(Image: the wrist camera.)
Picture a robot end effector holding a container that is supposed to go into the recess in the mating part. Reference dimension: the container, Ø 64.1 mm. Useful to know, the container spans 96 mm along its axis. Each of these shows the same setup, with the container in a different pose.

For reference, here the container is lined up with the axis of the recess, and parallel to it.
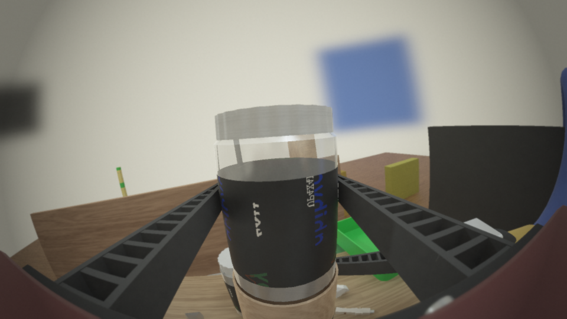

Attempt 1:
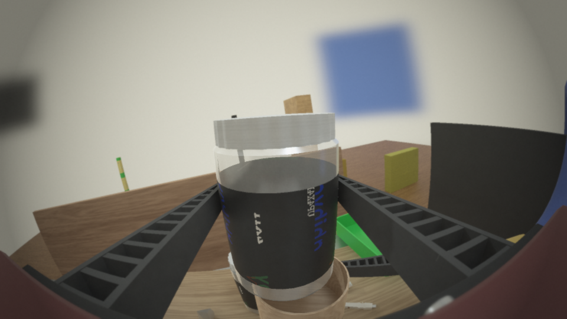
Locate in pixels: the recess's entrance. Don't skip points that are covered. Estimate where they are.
[300, 276]

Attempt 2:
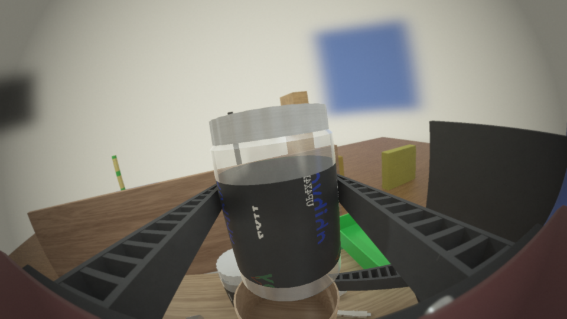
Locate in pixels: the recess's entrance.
[286, 294]
